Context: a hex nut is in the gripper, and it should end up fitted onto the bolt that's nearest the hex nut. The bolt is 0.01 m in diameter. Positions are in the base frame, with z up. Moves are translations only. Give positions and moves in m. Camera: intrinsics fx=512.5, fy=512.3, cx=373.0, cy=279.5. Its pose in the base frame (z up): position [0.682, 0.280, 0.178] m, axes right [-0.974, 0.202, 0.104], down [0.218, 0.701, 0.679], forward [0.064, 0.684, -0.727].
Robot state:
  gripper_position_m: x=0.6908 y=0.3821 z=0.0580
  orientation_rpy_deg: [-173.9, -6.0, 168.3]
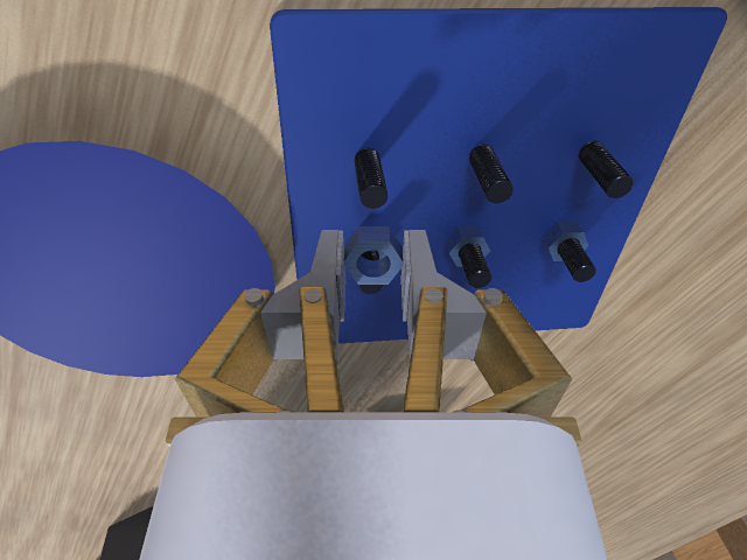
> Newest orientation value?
[-173.9, -6.0, 168.3]

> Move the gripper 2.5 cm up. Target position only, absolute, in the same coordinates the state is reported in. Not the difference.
x=0.6908 y=0.3821 z=0.0830

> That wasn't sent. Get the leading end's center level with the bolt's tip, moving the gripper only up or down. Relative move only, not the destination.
x=0.0000 y=0.0000 z=-0.0248
